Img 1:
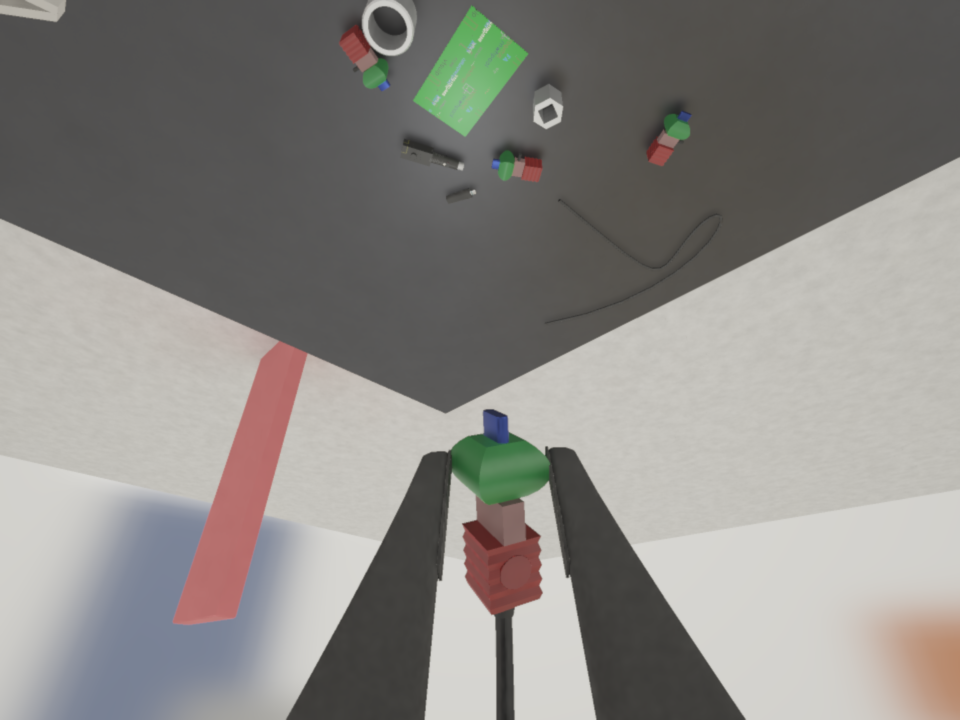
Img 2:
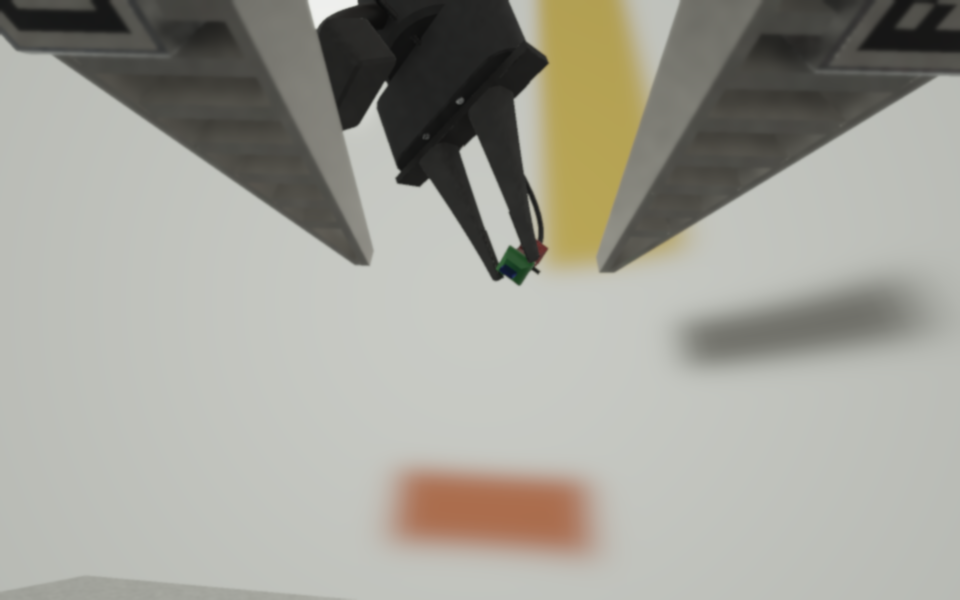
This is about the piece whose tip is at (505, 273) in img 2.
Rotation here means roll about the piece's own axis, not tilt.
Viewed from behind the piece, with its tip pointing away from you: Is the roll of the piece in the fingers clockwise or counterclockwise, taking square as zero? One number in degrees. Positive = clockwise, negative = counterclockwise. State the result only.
26
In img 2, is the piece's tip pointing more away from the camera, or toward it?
toward
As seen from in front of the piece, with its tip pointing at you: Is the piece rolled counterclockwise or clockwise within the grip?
counterclockwise
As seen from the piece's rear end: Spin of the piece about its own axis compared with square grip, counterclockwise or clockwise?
clockwise
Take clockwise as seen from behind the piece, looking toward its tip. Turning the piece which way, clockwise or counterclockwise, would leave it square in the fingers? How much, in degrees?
26° counterclockwise
